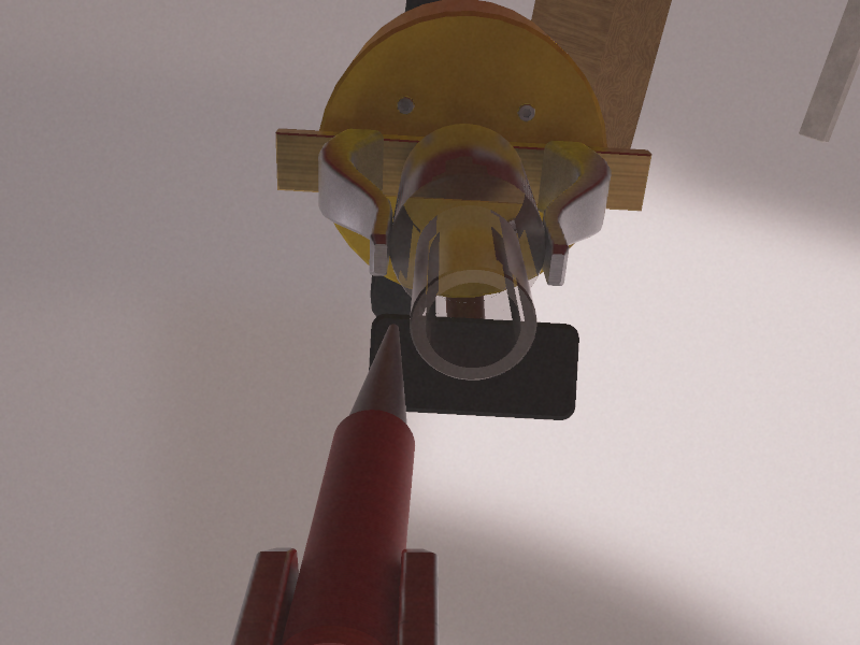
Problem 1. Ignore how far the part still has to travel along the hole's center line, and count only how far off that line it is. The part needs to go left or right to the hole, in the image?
Right
